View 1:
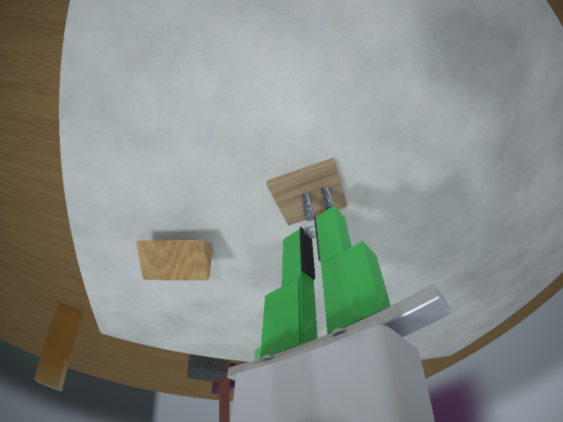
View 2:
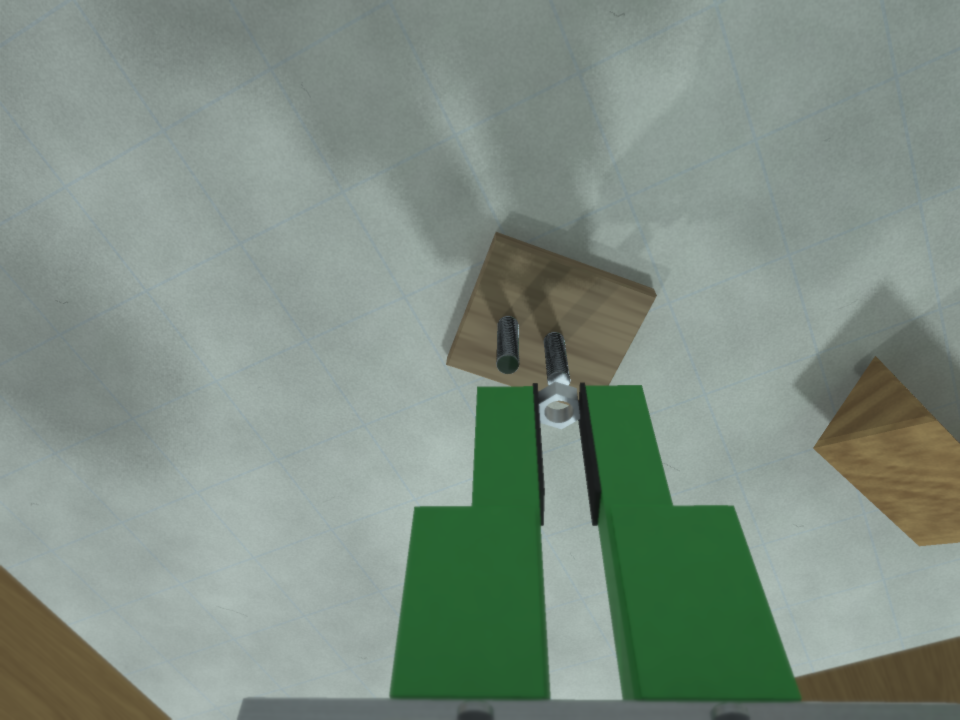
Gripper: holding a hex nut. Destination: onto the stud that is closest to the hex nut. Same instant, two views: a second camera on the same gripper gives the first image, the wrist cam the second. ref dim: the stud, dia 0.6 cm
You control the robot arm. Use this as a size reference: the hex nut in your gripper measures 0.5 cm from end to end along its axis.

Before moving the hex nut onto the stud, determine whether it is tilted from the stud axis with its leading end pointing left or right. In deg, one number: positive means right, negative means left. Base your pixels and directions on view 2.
1
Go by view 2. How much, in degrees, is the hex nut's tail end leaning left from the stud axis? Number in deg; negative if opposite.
1
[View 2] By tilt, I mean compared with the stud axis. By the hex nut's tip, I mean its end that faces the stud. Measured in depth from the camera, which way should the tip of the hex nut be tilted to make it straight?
Away from the camera
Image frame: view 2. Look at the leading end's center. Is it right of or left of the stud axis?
left
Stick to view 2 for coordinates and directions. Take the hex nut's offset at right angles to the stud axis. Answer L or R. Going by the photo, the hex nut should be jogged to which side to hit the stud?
R
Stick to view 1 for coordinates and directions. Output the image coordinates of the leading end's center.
(312,226)
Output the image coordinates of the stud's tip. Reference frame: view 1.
(310,218)
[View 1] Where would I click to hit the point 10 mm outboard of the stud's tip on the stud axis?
(312,229)
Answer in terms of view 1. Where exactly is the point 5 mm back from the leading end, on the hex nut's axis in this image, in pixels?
(313,231)
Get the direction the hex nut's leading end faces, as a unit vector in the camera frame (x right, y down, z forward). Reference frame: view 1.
[0.00, -0.59, 0.80]
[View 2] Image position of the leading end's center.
(558,398)
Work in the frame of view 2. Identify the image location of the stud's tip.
(558,381)
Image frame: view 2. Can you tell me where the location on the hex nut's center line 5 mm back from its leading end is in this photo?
(558,411)
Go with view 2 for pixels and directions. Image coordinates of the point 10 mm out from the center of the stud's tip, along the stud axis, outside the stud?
(561,403)
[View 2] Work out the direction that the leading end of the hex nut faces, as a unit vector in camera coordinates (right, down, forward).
[0.05, -0.59, 0.81]
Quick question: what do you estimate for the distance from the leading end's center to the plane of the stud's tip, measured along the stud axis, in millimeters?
7.7
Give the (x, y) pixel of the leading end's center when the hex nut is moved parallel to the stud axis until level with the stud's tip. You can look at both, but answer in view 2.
(556,382)
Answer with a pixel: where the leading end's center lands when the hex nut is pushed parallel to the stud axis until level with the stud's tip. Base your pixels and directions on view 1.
(310,217)
